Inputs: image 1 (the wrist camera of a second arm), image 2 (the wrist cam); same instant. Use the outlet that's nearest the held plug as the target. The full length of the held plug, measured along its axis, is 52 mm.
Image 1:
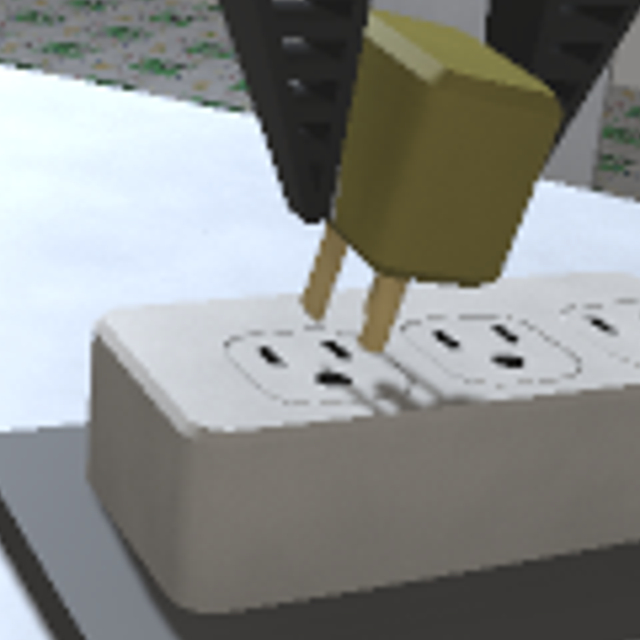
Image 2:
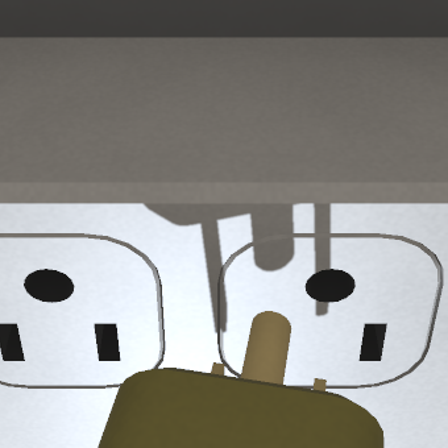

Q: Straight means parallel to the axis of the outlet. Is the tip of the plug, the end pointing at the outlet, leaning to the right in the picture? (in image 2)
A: Yes

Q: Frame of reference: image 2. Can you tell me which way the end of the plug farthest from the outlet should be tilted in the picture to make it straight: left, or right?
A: Right

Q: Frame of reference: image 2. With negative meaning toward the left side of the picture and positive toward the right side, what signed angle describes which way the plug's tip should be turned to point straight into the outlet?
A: -10°

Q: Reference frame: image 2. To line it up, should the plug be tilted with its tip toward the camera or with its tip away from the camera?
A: Tilt it 7° with its tip toward the camera.

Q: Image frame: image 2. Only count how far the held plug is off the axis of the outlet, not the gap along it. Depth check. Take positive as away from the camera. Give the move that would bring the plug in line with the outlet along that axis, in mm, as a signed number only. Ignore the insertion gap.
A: -0.9

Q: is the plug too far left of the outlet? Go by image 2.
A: yes

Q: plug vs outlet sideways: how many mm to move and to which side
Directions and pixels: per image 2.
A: 7.5 mm, right

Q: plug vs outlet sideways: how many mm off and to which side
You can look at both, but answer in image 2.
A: 7.5 mm, left
